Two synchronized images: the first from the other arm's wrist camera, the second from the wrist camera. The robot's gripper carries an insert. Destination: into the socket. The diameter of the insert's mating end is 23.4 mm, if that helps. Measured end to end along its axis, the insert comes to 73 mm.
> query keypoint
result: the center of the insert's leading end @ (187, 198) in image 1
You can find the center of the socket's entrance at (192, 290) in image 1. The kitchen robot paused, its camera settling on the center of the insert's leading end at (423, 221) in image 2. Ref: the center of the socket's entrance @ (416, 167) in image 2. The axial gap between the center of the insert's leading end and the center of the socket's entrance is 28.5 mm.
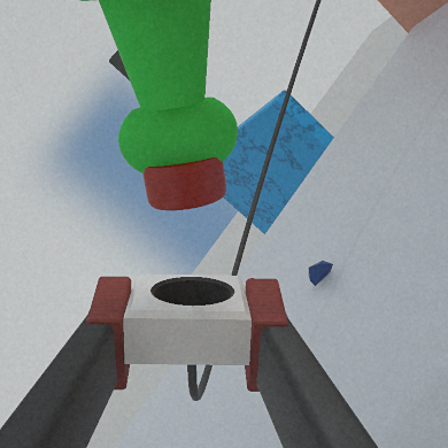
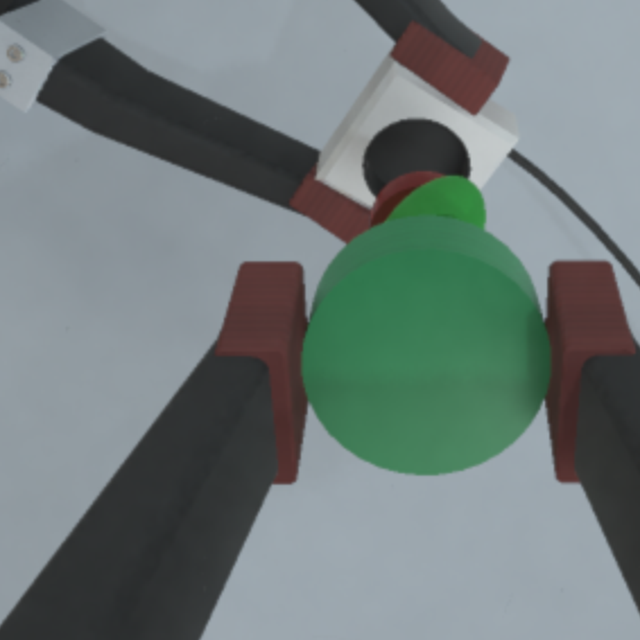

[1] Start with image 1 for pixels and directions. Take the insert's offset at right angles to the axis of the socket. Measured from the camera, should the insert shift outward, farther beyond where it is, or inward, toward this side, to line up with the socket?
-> Inward

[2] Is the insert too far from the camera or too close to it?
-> Too far from the camera, by 1.0 mm.

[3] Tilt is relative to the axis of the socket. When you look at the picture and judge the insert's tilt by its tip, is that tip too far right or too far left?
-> The tip is too far right.

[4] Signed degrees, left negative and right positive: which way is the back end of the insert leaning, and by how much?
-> -9°

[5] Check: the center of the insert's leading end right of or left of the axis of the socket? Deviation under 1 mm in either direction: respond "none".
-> left

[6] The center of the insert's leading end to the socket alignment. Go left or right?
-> right

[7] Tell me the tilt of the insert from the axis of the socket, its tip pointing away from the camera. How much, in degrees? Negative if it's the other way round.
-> +5

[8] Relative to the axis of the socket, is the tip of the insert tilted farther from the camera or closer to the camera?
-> farther

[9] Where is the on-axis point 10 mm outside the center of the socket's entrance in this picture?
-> (193, 259)

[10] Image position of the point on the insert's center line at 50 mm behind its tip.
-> (158, 13)

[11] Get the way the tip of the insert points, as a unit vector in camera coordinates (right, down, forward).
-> [0.14, 0.90, 0.40]

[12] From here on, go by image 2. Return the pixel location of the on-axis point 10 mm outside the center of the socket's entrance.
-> (416, 186)

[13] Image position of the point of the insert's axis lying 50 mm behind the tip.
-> (425, 310)

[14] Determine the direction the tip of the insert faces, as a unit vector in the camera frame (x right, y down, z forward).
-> [-0.02, -0.33, 0.94]

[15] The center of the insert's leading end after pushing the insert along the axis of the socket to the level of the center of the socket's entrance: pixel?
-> (424, 164)

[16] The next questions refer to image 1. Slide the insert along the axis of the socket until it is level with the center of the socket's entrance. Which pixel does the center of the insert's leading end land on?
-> (186, 288)

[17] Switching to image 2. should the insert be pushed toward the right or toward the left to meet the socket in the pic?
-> toward the left

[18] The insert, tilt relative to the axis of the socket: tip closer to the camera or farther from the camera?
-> farther

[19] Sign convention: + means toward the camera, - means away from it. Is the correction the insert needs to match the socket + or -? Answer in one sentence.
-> The correction is -.

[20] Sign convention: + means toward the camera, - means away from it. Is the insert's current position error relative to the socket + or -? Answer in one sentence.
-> The error is +.
